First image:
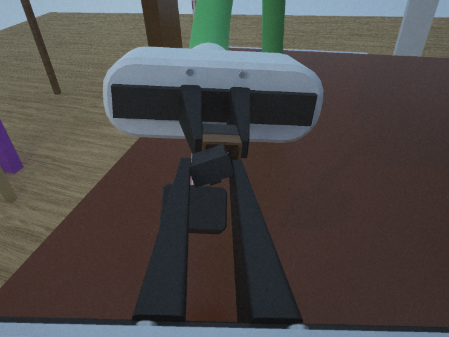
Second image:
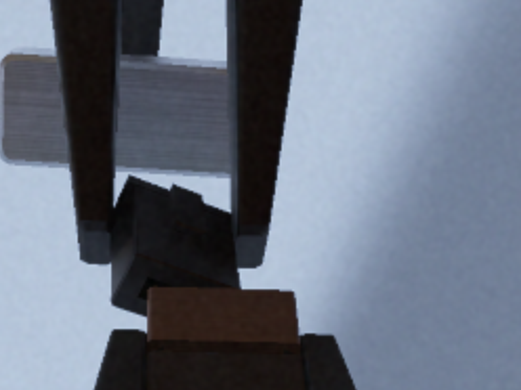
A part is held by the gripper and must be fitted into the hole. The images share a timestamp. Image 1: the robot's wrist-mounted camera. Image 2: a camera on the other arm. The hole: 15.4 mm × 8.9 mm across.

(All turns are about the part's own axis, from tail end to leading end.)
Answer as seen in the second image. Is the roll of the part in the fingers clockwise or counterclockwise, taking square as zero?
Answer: Clockwise
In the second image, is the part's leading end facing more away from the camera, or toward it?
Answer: Toward
